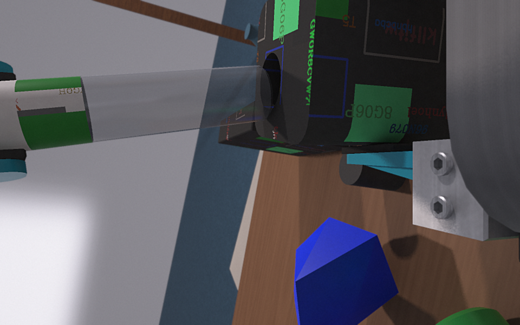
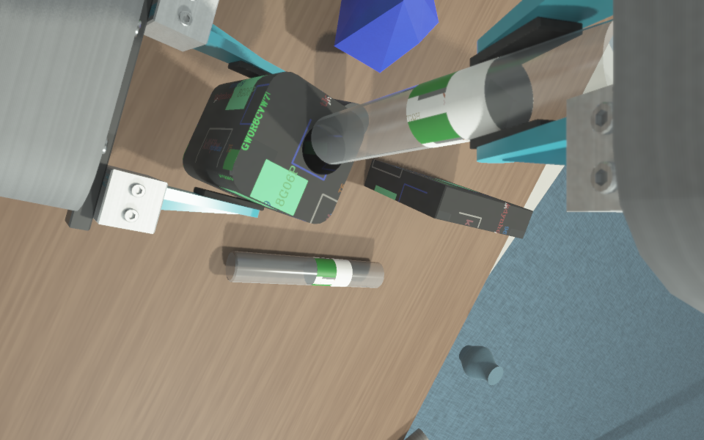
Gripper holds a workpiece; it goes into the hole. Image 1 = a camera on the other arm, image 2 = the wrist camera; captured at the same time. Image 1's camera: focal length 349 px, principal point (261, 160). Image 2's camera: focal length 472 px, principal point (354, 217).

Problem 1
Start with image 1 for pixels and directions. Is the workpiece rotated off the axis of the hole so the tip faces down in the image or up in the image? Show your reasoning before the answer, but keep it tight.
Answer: Tip at (262, 93)
50 mm back along its center line: (83, 110)
If it were straight, that would be at (82, 81)
The difference has a component of 27.7 px down in the image
At about 3.94 px/mm, that's 27.7 / 3.94 = 7.0 mm
Its rear end leans asin(7.0 / 50) = 8° that way, so its tip points up in the image
Answer: up

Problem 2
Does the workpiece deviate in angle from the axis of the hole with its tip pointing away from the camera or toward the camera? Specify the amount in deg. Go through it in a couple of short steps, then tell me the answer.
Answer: If it were straight, the workpiece would be seen about 70° from end-on
It's seen about 66° from end-on
Its rear end leans 70 - 66 = 4° toward the camera, so its tip points away from the camera
Answer: 4° away
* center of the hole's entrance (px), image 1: (269, 82)
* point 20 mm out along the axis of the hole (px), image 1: (205, 77)
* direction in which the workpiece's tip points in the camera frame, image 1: [0.91, -0.16, 0.38]
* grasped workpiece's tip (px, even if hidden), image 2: (330, 140)
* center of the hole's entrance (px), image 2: (324, 149)
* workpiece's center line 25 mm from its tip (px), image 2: (374, 129)
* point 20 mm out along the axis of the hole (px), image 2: (357, 152)
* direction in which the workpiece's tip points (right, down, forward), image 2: [-0.57, 0.00, 0.82]
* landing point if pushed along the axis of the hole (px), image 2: (327, 140)
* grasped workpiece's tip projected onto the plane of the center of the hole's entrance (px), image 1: (269, 93)

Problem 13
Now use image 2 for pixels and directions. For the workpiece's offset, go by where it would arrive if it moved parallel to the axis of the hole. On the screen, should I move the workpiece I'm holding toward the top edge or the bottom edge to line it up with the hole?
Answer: bottom

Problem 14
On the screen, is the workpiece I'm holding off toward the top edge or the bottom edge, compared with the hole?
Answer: top
